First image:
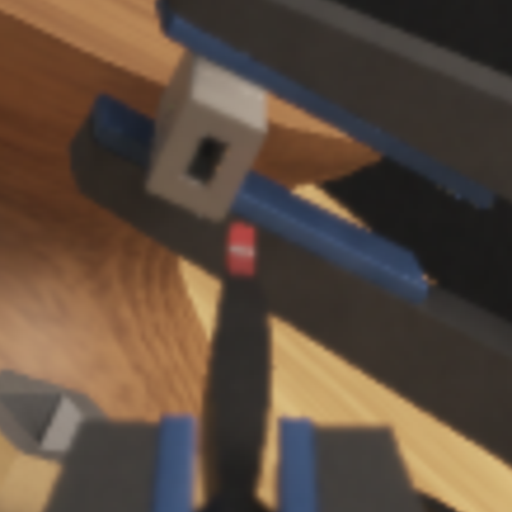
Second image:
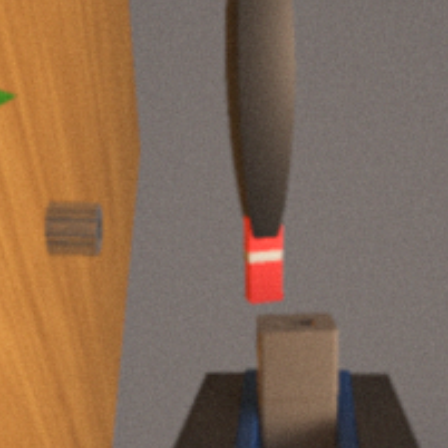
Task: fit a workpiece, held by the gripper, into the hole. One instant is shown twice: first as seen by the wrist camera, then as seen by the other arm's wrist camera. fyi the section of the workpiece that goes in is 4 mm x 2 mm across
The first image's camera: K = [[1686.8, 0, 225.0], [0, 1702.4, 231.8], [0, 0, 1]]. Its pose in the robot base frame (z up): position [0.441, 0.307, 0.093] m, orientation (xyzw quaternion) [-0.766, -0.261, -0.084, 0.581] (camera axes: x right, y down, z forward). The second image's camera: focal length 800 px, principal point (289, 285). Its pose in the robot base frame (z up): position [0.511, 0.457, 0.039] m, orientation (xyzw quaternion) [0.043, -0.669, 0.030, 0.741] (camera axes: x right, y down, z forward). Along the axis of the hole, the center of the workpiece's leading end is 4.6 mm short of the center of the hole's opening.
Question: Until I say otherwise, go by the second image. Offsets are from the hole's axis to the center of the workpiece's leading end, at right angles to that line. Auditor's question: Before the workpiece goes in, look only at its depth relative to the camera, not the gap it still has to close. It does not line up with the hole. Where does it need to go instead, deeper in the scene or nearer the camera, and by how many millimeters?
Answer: Deeper in the scene, 5.8 mm

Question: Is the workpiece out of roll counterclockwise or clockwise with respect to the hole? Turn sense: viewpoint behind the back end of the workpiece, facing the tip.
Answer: Counterclockwise

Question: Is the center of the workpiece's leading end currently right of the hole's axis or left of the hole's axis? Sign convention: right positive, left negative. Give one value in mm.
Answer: -3.8

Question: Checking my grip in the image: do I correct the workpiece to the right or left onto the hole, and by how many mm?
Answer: Right, 3.8 mm
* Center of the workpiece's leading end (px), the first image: (239, 245)
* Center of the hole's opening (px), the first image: (205, 161)
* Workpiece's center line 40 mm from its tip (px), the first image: (234, 485)
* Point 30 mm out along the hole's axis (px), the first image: (195, 307)
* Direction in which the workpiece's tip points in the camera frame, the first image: [0.01, -0.40, 0.92]
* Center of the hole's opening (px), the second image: (295, 322)
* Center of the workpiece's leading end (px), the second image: (264, 300)
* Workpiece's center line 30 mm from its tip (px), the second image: (259, 36)
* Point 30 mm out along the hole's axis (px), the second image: (293, 79)
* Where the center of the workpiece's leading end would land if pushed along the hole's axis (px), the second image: (264, 337)
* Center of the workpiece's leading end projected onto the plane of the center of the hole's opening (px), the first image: (239, 224)

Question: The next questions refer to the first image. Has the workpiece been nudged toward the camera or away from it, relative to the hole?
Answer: Away from it
